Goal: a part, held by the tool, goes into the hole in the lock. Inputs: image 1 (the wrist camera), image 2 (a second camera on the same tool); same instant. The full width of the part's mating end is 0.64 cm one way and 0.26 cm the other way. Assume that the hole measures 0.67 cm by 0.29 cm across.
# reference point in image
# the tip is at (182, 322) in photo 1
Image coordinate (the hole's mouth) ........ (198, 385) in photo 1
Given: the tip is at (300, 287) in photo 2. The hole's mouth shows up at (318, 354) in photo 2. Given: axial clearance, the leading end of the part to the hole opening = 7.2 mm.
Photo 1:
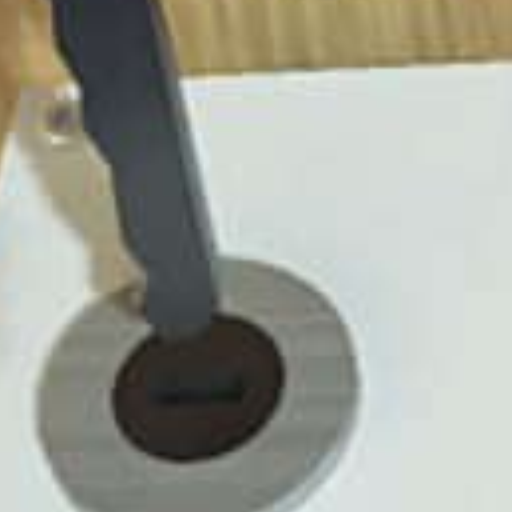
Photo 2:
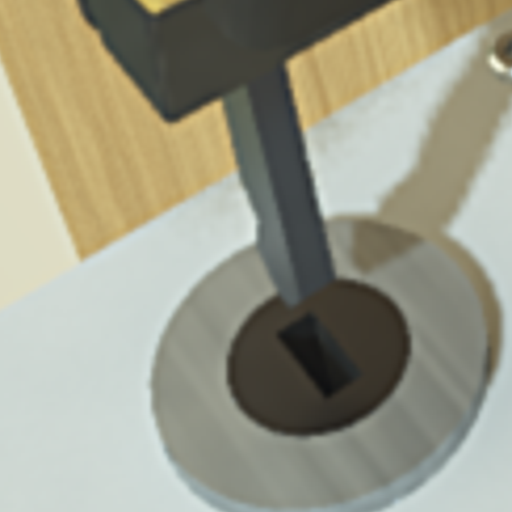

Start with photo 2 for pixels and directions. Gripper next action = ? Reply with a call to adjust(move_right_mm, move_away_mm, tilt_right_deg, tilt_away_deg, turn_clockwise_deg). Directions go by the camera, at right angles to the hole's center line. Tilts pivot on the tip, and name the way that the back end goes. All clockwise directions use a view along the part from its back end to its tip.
adjust(0.0, 0.0, 0, 0, 0)
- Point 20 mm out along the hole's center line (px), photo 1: (148, 197)
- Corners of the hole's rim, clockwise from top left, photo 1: (155, 369), (247, 365), (243, 401), (149, 405)
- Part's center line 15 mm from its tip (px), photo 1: (143, 173)
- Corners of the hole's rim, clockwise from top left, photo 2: (275, 334), (311, 310), (363, 375), (326, 400)
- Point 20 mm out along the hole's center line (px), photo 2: (265, 153)
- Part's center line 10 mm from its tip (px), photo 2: (274, 184)
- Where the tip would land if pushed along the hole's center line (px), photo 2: (318, 355)
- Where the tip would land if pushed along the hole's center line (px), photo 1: (199, 385)
